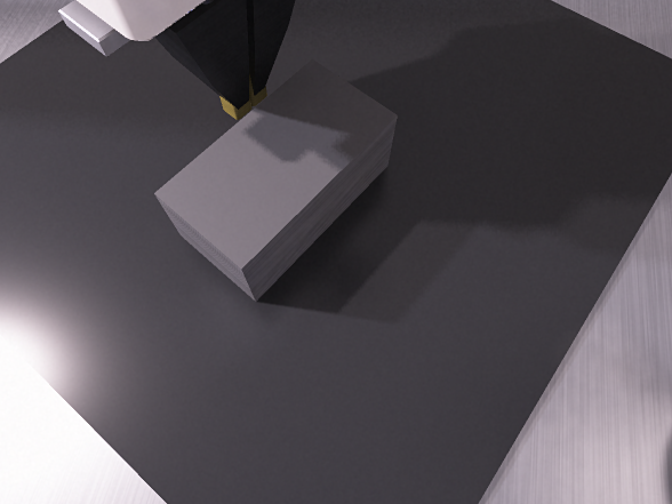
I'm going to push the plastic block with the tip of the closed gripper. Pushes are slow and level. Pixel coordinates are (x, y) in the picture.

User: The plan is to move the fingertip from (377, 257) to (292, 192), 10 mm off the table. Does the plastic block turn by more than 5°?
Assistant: No.
